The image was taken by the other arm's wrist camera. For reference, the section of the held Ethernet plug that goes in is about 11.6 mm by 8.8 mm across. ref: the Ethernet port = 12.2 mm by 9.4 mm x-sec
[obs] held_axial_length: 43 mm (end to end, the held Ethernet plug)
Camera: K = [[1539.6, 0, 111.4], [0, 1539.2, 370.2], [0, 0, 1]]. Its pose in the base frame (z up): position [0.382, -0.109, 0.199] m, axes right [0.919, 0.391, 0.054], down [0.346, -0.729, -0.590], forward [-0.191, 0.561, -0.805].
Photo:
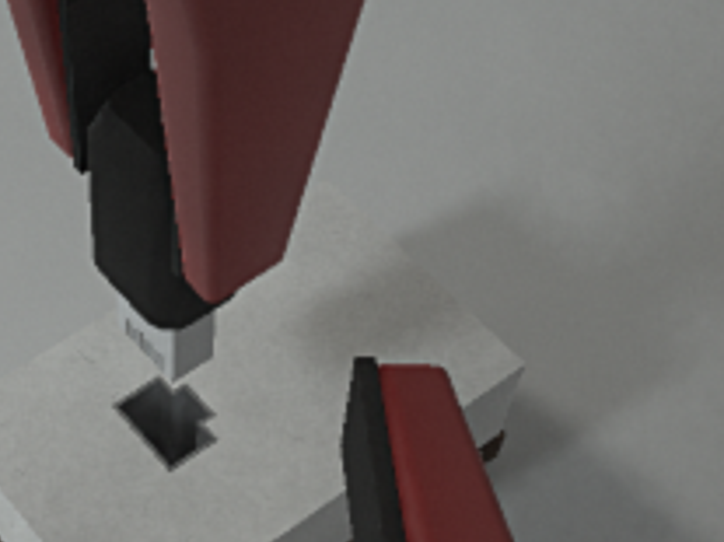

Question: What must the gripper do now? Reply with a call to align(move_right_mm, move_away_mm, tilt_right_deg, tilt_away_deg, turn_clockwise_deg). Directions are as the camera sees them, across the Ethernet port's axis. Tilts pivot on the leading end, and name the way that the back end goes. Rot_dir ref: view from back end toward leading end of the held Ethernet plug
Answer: align(0.1, 0.1, 0, 0, 0)
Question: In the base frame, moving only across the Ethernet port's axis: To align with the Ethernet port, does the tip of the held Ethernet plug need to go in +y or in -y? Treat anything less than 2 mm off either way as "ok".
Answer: ok
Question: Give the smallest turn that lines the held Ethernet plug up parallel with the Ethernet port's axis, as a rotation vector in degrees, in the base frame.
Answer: [0, 0, 0]
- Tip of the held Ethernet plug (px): [164, 341]
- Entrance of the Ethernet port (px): [164, 422]
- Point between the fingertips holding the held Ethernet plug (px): [162, 200]
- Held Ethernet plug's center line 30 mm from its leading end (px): [166, 191]
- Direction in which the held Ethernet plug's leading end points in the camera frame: [0.02, 0.55, 0.84]
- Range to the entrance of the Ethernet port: 21.6 cm
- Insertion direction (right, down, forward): [0.02, 0.54, 0.84]
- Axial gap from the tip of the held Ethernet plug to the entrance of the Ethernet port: 20 mm
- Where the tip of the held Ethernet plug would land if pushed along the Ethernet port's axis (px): [163, 423]
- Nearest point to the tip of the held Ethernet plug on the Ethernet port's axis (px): [165, 341]
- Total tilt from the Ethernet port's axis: 0°
